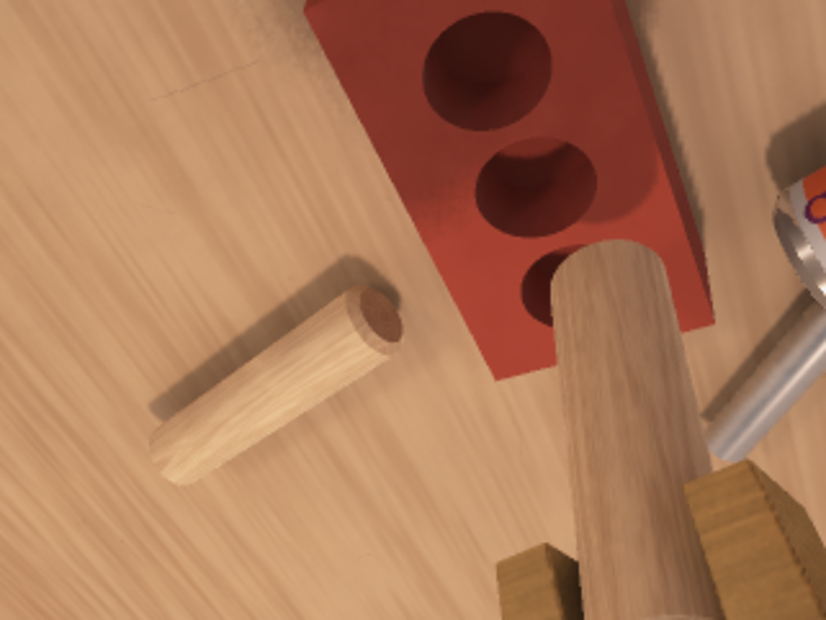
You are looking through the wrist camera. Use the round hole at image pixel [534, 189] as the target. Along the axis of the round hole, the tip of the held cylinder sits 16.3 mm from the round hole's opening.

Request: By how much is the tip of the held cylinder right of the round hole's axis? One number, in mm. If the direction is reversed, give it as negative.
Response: 10.8
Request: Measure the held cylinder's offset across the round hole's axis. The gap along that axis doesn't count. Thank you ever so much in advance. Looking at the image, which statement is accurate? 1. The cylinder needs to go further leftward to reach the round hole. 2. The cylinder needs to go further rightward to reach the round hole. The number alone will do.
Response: 1
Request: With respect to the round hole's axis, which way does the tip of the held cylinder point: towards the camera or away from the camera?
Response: away
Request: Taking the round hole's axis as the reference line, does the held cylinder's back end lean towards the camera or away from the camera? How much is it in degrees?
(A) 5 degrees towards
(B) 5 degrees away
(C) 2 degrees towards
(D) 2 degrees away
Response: C
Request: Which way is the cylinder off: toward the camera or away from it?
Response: Away from the camera, 7.2 mm.
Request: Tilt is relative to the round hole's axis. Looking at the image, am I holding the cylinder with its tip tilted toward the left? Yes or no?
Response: Yes
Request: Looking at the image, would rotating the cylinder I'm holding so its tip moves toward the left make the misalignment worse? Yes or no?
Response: Yes
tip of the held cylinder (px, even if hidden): (606, 278)
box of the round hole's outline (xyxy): [475, 137, 596, 237]
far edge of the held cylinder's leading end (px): (605, 311)
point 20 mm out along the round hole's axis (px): (532, 262)
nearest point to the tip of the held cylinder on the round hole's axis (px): (533, 247)
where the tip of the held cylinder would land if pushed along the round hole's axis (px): (603, 219)
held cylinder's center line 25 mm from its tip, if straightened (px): (611, 386)
